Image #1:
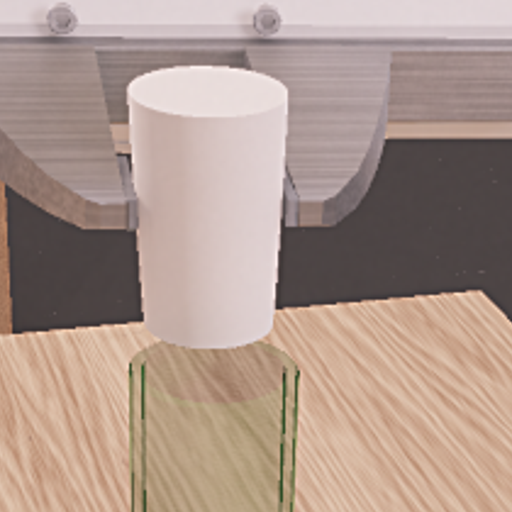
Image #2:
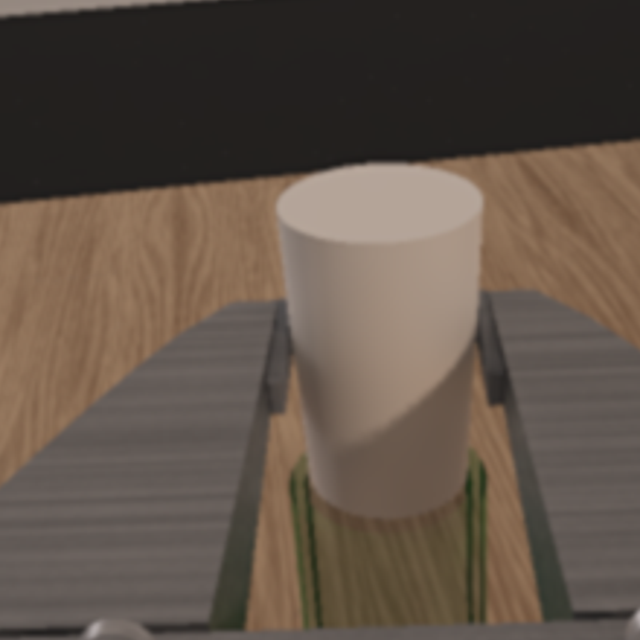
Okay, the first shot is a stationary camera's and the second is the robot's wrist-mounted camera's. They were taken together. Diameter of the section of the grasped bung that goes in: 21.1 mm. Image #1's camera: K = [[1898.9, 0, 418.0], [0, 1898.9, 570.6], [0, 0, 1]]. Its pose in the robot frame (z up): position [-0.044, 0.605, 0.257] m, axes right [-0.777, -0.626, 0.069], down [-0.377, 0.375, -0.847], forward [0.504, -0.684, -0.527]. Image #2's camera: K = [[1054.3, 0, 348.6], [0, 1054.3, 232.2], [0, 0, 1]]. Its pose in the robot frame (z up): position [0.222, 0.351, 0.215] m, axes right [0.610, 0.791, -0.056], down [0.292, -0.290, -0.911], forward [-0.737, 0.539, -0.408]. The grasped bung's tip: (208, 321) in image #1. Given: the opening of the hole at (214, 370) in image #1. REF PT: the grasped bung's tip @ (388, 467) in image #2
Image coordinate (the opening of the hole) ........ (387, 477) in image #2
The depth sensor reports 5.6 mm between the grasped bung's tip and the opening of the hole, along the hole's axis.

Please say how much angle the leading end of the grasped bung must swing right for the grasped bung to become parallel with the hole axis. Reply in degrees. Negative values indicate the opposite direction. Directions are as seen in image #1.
-1

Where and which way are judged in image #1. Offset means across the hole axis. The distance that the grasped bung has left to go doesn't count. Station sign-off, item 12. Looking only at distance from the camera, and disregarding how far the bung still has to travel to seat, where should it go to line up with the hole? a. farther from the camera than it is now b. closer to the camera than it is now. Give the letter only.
b

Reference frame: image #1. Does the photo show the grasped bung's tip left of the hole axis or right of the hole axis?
Left
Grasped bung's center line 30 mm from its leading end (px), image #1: (208, 127)
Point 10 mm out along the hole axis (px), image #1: (215, 308)
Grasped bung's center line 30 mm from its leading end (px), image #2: (380, 244)
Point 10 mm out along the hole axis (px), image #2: (384, 412)
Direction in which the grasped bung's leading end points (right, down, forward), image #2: [0.04, 0.91, 0.41]
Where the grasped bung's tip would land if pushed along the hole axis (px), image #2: (390, 504)
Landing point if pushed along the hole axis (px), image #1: (208, 355)

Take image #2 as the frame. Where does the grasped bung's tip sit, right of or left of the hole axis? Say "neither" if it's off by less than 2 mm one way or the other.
neither

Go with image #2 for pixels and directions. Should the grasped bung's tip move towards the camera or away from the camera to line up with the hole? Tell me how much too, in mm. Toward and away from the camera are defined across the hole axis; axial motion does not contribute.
Away, 5 mm

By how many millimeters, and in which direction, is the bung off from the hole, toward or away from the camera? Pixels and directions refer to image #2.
5 mm toward the camera
